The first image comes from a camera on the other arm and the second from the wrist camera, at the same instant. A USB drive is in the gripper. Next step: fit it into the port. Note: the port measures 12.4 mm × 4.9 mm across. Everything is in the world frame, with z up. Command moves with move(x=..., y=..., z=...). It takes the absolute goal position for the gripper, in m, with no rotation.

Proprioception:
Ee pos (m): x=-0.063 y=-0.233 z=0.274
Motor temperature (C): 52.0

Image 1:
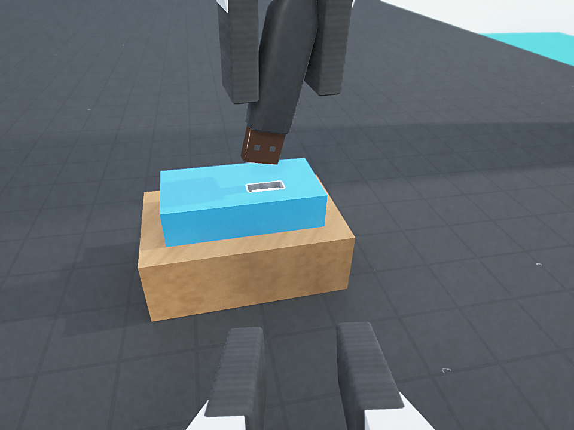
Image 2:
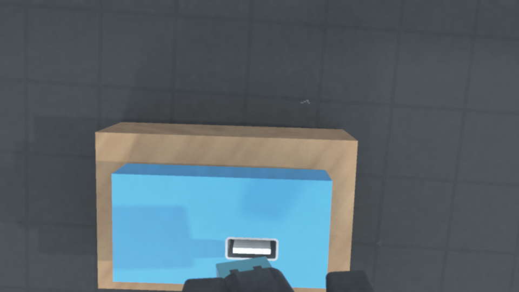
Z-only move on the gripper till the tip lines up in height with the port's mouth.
move(x=-0.063, y=-0.233, z=0.263)
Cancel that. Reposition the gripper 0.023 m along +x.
move(x=-0.040, y=-0.233, z=0.274)
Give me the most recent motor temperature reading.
52.0 C
